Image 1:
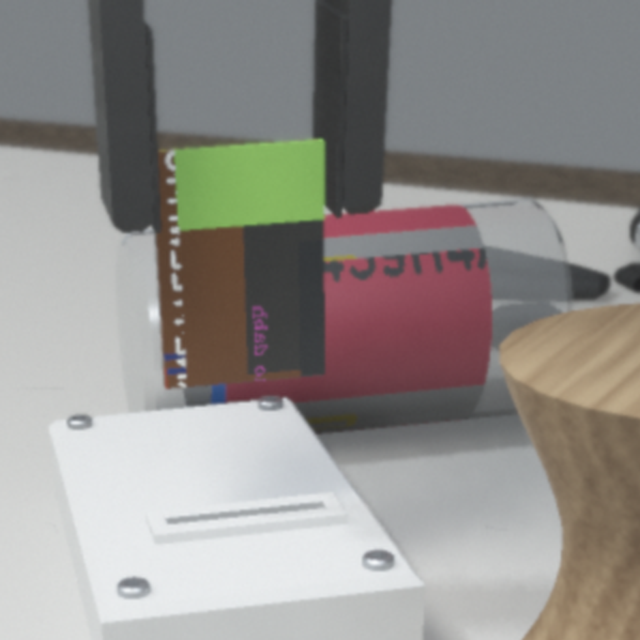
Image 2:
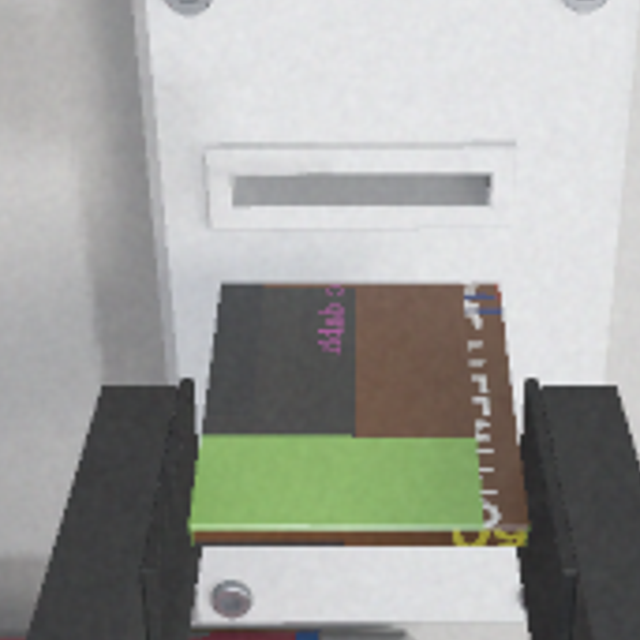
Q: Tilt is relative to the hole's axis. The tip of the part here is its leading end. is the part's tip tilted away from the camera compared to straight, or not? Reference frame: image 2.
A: no
